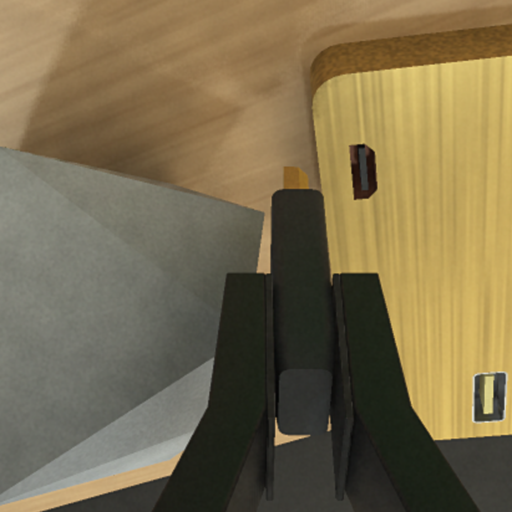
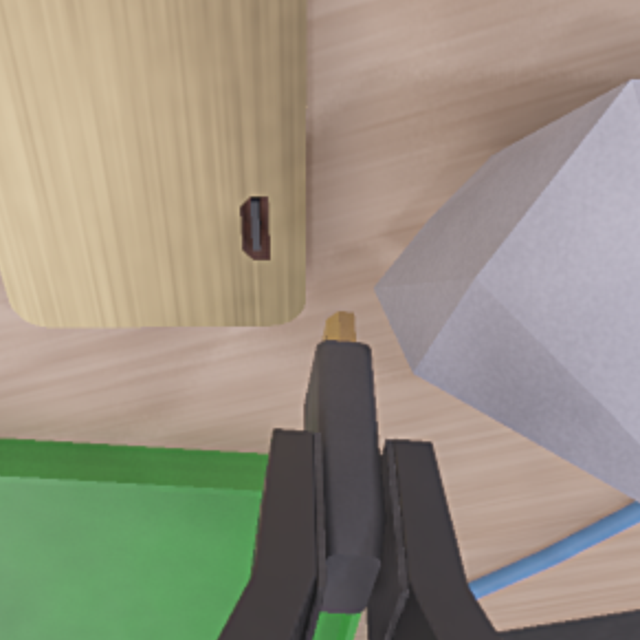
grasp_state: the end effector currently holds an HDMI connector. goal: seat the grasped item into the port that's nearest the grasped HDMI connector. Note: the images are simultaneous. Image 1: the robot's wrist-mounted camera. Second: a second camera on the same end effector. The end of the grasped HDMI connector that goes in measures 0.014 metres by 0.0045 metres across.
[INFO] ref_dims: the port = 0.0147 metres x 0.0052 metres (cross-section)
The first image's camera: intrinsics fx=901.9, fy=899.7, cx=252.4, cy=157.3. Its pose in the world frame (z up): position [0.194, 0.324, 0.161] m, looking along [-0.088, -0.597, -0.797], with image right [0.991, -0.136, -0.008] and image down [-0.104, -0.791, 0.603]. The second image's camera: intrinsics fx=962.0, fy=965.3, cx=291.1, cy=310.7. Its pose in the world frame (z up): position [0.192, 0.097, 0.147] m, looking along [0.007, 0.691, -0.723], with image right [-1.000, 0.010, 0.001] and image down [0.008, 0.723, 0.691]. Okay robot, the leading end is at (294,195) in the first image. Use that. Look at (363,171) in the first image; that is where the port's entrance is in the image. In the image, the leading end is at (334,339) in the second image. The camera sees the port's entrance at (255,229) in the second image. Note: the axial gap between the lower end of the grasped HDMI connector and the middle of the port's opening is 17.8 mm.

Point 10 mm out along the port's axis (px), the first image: (368,202)
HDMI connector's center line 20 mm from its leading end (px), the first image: (298,270)
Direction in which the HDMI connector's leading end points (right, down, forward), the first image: [0.01, -0.60, 0.80]
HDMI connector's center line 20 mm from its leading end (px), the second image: (338,429)
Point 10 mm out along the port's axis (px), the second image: (253,265)
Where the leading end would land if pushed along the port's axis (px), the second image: (331,271)
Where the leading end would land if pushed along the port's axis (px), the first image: (292,139)
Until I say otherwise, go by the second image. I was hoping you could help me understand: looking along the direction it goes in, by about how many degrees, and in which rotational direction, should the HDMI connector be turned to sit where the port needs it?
8° counterclockwise
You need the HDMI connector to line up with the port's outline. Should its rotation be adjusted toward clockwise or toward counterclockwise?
It should be adjusted toward counterclockwise.
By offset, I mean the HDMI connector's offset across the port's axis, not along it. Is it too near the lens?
No
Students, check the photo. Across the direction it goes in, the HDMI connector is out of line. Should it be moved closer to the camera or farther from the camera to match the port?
Closer
